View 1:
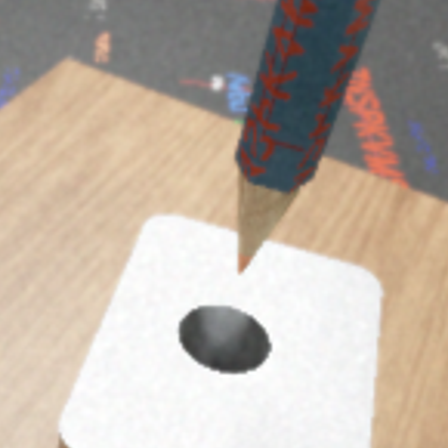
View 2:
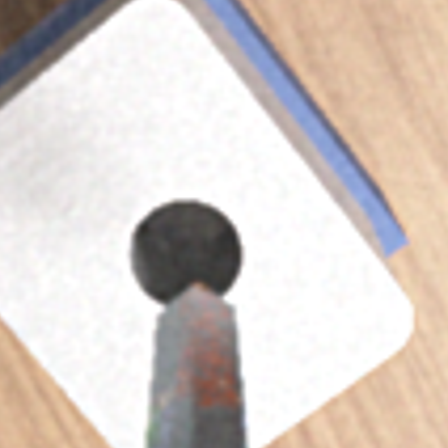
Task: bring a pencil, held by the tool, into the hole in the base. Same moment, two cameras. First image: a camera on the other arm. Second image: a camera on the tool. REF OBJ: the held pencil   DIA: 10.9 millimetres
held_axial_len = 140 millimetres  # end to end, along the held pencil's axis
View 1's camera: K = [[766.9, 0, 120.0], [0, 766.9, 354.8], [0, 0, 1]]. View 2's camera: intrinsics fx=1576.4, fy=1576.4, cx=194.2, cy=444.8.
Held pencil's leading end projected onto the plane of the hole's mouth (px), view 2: (198, 262)
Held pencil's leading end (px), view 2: (199, 287)
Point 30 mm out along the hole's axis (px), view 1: (274, 184)
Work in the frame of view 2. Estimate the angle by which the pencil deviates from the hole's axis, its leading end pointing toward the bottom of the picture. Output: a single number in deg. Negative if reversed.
0
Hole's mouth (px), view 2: (186, 256)
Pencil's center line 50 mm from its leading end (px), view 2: (199, 432)
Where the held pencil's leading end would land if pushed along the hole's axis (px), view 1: (221, 329)
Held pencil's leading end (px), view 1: (239, 272)
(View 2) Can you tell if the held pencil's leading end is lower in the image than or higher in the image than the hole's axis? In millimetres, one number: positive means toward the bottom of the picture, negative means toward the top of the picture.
0.8
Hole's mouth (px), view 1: (224, 337)
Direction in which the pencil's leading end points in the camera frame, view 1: [-0.13, 0.66, 0.74]
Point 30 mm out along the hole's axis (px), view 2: (185, 322)
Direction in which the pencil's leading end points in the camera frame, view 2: [0.00, -0.37, 0.93]
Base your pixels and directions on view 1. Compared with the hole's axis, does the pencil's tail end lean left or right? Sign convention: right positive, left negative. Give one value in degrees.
0
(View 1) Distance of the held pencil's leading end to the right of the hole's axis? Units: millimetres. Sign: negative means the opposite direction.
-0.8
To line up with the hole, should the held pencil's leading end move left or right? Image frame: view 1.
Right
